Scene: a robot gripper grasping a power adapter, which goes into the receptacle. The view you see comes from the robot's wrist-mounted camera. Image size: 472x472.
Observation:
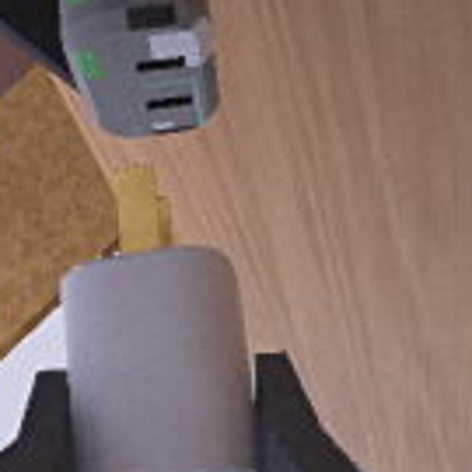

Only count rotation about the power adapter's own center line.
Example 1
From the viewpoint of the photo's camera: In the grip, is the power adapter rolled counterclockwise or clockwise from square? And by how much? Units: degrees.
10° counterclockwise
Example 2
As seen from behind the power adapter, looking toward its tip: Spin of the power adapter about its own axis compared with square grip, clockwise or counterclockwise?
counterclockwise
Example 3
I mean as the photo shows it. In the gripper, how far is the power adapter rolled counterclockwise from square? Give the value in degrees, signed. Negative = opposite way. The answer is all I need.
+10
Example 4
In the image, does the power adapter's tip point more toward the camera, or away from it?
away
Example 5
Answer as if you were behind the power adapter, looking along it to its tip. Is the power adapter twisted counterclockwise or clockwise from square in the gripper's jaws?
counterclockwise
